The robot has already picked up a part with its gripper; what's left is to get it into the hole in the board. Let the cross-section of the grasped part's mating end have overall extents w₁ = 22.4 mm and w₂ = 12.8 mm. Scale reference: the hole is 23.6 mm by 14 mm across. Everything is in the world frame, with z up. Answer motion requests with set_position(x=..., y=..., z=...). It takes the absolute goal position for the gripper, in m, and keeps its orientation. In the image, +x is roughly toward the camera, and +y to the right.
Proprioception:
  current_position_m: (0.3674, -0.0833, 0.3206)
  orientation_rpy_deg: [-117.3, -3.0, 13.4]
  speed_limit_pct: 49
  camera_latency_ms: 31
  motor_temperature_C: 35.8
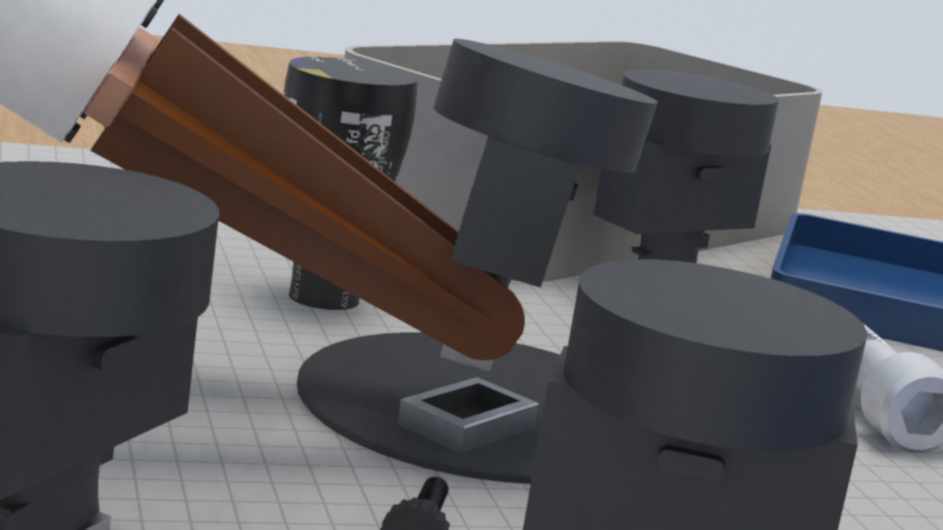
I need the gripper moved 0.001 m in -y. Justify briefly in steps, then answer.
Now at (0.3674, -0.0833, 0.3206)
Move by (0.0000, -0.0010, 0.0000)
x: 0.3674 + 0.0000 = 0.3674
y: -0.0833 - 0.0010 = -0.0843
z: 0.3206 + 0.0000 = 0.3206
Final answer: set_position(x=0.3674, y=-0.0843, z=0.3206)

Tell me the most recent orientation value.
[-117.3, -3.0, 13.4]

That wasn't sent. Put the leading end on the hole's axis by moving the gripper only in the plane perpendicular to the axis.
set_position(x=0.3682, y=-0.0803, z=0.3206)
